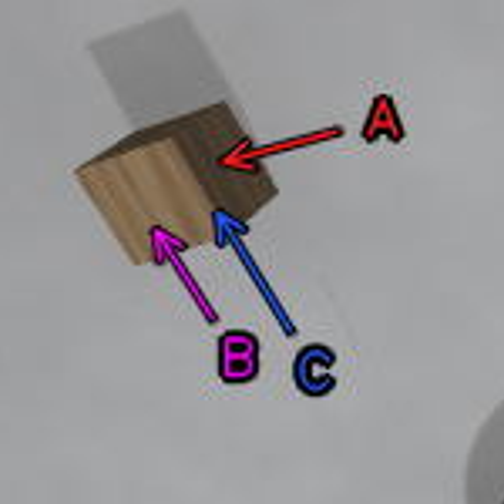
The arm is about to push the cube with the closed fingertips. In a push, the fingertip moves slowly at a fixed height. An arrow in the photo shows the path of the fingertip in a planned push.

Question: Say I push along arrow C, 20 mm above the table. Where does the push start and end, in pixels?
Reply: From [290, 331] to [218, 213]

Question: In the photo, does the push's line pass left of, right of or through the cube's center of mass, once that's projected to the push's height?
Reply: Right of it

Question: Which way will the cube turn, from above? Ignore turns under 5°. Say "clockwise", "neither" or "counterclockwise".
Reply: counterclockwise
